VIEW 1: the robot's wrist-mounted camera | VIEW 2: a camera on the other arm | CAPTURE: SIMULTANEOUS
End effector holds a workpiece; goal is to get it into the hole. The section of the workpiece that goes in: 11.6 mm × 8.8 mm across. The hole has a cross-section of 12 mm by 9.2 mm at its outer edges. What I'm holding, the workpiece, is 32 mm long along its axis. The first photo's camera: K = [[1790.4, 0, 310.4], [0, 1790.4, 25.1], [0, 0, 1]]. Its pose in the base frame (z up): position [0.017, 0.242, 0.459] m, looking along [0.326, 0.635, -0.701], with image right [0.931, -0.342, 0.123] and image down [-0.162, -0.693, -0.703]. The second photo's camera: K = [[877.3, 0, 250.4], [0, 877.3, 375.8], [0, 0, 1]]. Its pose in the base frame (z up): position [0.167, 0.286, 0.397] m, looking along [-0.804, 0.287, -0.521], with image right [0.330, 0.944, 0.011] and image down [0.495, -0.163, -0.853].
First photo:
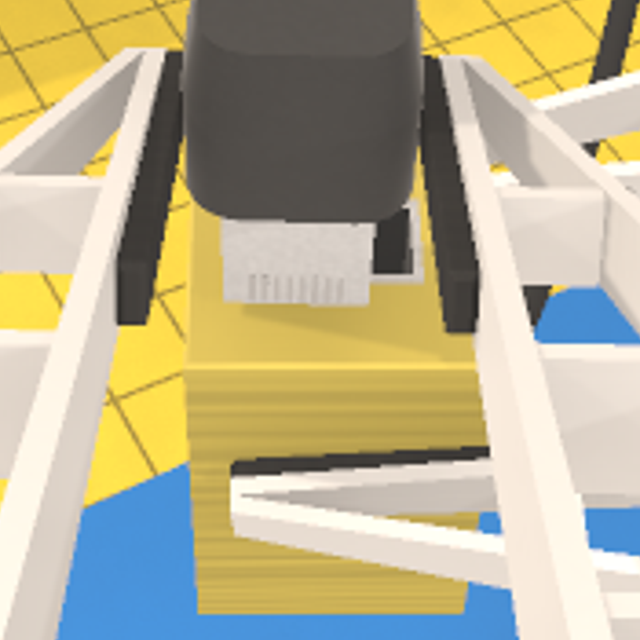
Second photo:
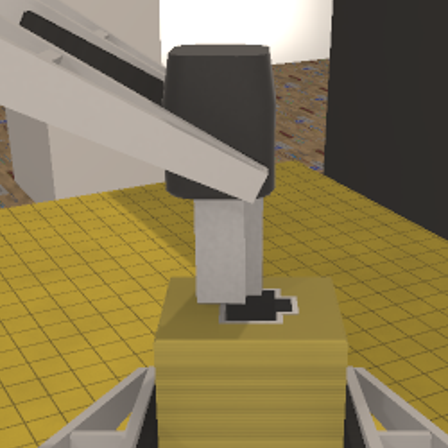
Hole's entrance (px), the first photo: [339, 241]
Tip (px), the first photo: [296, 272]
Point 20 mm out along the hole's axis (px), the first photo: [347, 77]
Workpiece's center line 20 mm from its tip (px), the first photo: [301, 108]
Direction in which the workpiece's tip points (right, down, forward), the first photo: [-0.03, 0.70, 0.71]
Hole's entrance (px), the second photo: [250, 305]
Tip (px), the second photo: [223, 290]
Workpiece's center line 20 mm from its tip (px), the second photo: [221, 147]
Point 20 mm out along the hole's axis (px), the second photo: [250, 159]
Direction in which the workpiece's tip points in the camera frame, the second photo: [0.00, 0.90, 0.44]
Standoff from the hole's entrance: 0.9 mm
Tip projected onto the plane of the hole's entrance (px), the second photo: [223, 296]
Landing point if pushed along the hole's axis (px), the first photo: [296, 279]

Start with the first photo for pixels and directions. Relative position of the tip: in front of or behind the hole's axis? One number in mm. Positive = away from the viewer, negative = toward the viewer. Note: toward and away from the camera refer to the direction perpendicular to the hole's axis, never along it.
-4.0

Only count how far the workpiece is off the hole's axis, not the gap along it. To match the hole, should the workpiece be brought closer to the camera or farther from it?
Farther

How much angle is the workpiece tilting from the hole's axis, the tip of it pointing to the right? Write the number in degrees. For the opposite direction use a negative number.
-1

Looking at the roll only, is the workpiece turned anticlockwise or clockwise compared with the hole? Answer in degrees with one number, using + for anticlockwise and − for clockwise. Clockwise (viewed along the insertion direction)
-2

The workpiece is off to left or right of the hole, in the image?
Left

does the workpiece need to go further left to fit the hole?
no
